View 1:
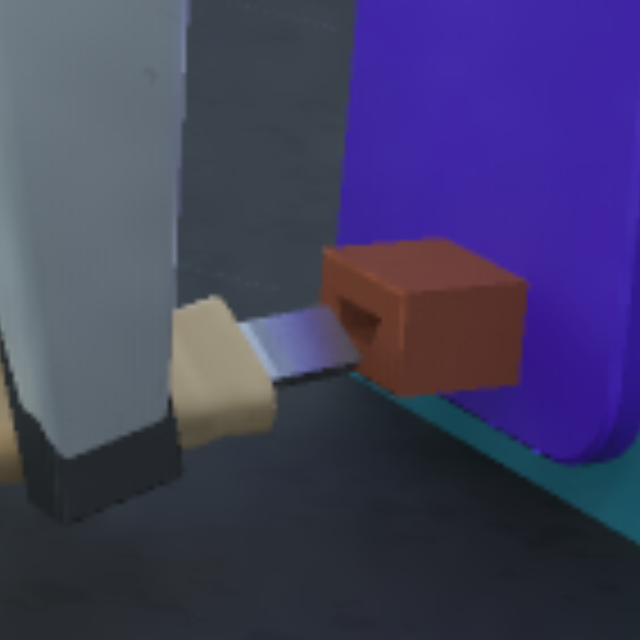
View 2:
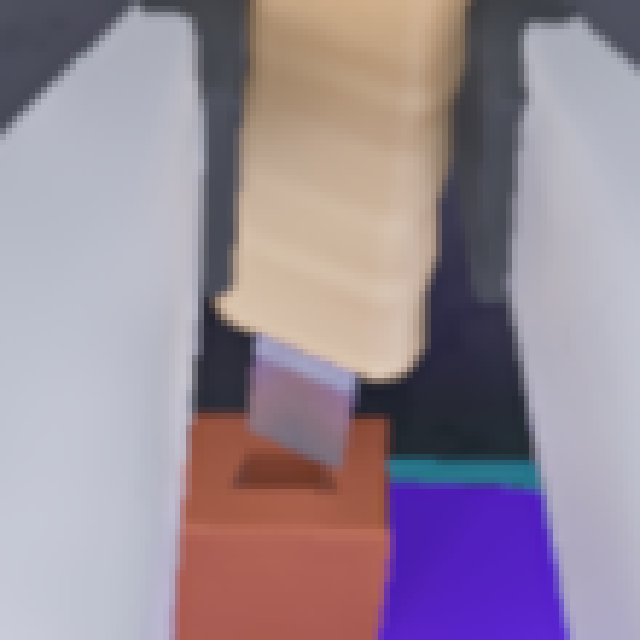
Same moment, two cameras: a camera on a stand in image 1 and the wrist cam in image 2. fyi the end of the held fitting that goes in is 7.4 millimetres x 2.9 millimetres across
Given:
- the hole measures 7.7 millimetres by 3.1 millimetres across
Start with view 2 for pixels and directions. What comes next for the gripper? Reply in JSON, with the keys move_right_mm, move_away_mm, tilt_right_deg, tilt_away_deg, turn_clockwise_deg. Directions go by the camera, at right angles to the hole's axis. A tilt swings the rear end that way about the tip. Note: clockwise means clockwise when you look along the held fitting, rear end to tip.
{"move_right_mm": -1.1, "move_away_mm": -2.4, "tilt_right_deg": -2, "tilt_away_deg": -6, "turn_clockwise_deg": -27}
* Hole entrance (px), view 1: (357,322)
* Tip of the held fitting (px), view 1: (343,343)
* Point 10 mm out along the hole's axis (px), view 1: (263,331)
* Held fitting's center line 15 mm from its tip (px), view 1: (197,373)
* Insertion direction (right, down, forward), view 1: [0.84, -0.07, 0.54]
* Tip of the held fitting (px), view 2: (303,437)
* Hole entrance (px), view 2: (284,470)
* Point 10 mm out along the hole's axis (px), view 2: (292,371)
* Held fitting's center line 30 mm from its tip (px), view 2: (349,83)
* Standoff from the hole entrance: 1 mm
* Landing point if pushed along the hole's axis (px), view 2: (302,443)
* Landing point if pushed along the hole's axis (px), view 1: (348,342)

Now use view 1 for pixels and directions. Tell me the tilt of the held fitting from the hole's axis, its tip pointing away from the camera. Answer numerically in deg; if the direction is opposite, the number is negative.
-4

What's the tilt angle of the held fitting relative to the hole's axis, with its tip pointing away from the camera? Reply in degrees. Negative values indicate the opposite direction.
-4
